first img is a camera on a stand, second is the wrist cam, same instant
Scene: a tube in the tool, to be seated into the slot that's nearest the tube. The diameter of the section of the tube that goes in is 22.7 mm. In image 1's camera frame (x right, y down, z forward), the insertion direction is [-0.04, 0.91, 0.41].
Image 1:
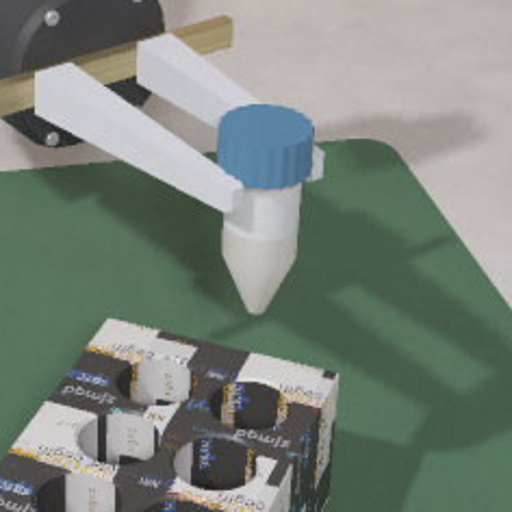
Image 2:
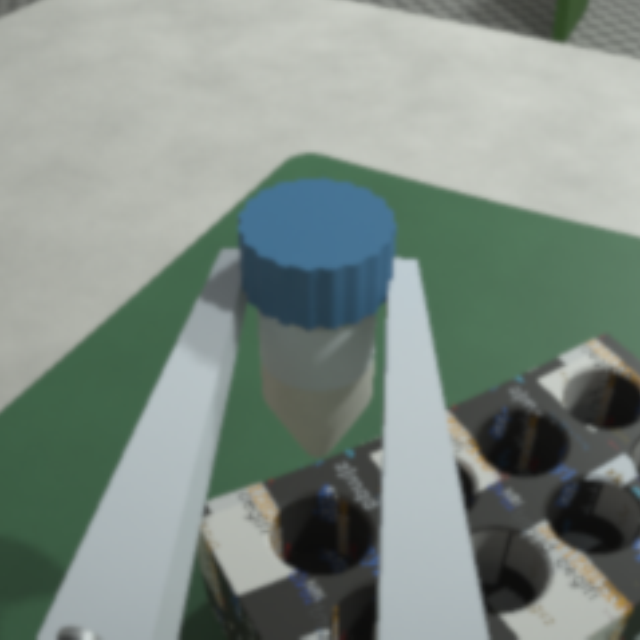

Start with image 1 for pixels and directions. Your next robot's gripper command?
It's lined up and straight, so guide it straight in.
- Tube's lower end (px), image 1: [255, 308]
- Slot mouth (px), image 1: [249, 402]
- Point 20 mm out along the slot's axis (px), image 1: [252, 350]
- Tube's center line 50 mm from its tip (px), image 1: [264, 167]
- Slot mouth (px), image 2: [320, 532]
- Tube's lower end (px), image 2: [317, 448]
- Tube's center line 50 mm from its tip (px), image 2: [316, 280]
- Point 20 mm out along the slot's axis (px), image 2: [319, 487]
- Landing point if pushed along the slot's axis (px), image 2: [319, 532]
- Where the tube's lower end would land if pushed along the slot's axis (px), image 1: [250, 402]
